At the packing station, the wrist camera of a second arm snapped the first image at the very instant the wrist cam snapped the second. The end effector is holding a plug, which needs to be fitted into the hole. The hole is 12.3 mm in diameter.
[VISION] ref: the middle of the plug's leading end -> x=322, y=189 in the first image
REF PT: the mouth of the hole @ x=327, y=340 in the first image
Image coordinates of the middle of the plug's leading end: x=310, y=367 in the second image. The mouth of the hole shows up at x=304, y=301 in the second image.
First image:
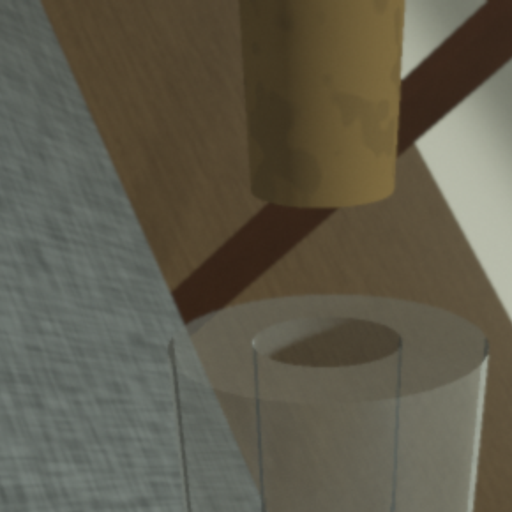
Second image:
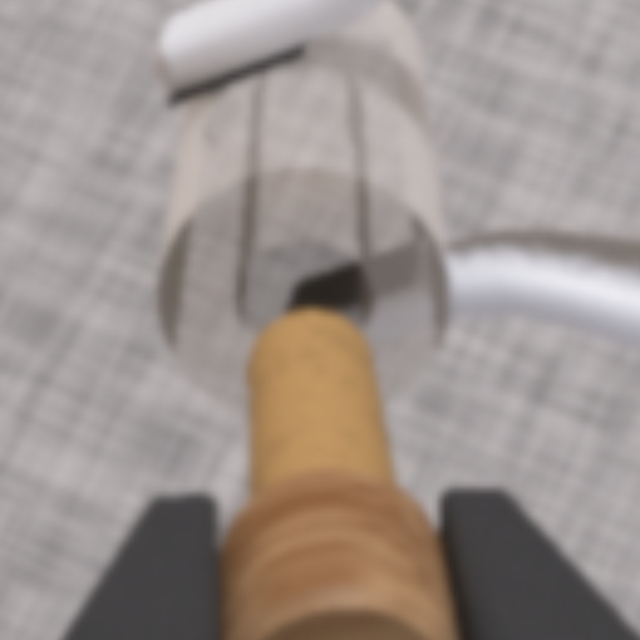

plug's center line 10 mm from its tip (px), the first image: x=322, y=34
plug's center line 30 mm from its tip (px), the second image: x=329, y=561
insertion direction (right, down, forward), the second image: [0.06, -0.43, 0.90]
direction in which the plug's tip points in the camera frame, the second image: [0.00, -0.40, 0.91]
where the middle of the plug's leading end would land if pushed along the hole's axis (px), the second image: x=311, y=302
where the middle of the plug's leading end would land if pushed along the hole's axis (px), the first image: x=323, y=342

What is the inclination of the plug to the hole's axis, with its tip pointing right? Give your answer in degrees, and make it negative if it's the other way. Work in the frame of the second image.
-3

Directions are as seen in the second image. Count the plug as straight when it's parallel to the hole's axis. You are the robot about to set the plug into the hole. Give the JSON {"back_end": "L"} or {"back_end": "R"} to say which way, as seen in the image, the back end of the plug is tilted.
{"back_end": "R"}

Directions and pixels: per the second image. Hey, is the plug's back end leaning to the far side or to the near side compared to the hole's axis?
near side

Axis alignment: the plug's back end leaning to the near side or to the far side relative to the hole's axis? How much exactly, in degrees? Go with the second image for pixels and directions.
near side, 2°

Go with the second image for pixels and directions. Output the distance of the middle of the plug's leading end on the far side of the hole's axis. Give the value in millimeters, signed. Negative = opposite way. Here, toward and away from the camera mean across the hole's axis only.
0.1
